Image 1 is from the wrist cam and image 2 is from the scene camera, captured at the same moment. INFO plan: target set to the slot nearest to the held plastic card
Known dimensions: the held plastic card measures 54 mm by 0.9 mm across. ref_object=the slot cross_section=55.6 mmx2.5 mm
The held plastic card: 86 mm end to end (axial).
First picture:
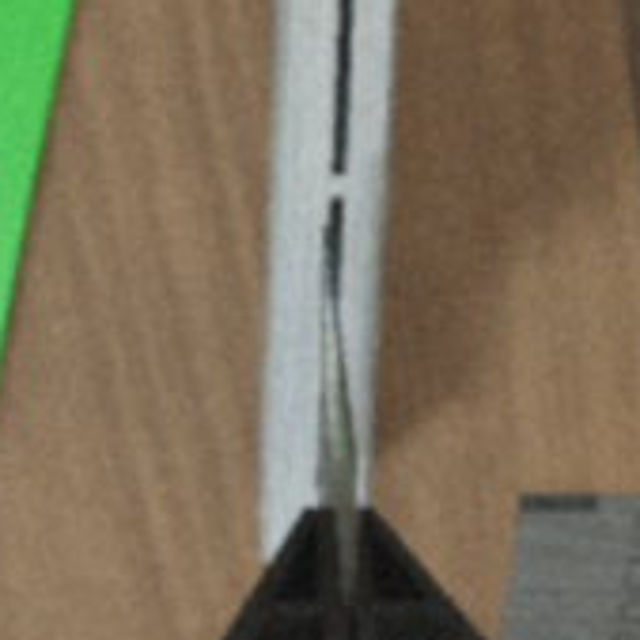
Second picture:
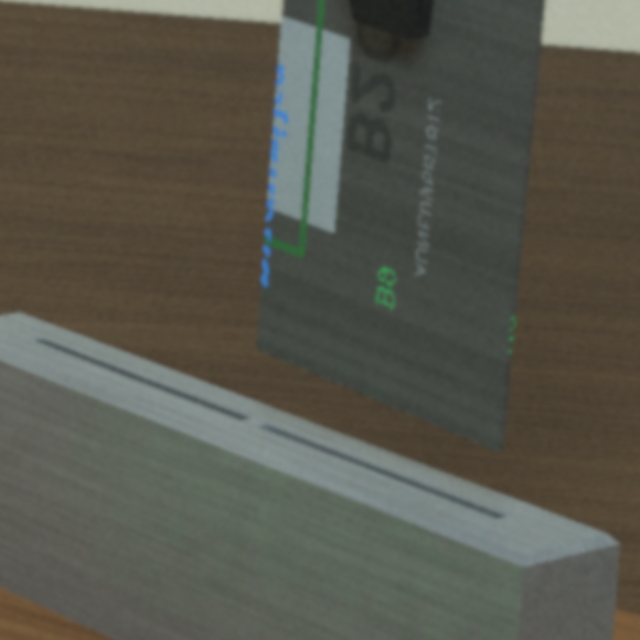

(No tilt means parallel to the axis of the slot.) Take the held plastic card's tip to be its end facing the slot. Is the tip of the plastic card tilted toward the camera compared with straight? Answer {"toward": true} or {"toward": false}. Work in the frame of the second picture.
{"toward": false}

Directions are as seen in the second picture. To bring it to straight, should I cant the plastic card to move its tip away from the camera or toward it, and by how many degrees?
Tip toward the camera, 3°

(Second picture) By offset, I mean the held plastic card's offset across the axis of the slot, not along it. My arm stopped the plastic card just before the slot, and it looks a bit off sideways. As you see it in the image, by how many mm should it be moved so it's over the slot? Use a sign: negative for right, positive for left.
-1.2 mm

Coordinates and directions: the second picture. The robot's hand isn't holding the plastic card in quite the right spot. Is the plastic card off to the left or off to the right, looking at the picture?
It's off to the left.

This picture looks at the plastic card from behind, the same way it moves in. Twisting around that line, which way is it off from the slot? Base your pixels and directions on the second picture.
Counterclockwise.

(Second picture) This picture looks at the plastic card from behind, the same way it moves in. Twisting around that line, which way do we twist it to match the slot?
Clockwise.

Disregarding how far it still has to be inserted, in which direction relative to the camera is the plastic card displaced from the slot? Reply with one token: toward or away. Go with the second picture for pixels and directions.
toward

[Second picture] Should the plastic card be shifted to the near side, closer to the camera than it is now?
No

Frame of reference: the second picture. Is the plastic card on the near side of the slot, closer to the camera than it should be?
Yes
